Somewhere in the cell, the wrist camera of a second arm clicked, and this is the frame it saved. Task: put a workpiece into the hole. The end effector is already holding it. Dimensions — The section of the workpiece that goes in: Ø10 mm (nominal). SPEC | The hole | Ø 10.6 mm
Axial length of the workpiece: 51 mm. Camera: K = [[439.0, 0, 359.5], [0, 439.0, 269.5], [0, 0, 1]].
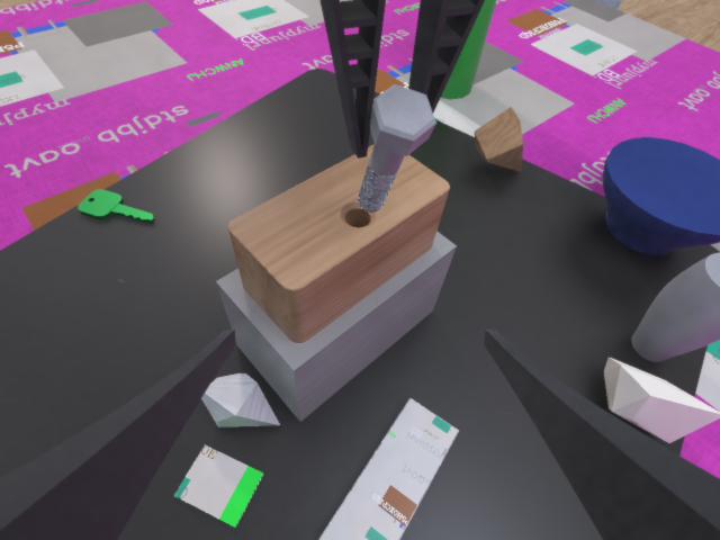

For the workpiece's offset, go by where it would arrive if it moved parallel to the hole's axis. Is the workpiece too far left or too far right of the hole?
right

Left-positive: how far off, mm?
-4.2 mm

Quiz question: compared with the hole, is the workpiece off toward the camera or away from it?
Toward it

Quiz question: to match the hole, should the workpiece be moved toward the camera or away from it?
Away from it

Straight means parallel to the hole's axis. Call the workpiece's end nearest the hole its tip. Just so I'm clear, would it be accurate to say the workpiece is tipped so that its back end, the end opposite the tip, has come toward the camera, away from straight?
Yes

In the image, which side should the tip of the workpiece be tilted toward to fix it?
Right

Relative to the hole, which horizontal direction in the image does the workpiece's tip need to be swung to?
Right
